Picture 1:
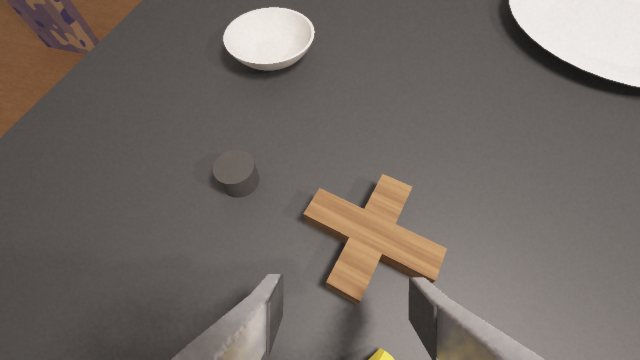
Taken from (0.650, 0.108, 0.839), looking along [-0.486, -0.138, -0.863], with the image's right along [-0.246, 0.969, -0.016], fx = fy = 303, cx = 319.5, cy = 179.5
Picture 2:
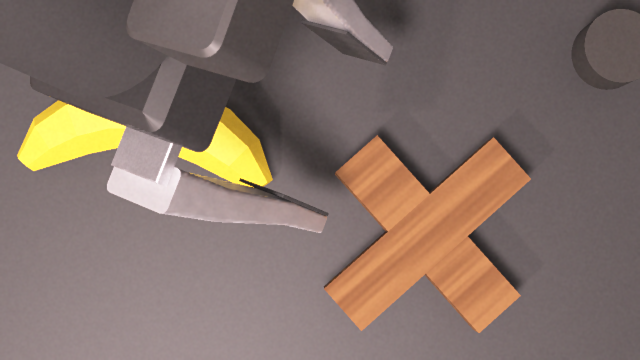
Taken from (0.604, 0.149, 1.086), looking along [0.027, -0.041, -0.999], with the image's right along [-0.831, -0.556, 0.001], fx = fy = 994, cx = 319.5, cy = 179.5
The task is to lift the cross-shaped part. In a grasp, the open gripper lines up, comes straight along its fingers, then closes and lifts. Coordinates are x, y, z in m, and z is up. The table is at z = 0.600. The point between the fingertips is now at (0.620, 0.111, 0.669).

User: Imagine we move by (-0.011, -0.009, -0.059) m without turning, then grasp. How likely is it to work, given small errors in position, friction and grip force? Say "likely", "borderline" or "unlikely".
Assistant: unlikely
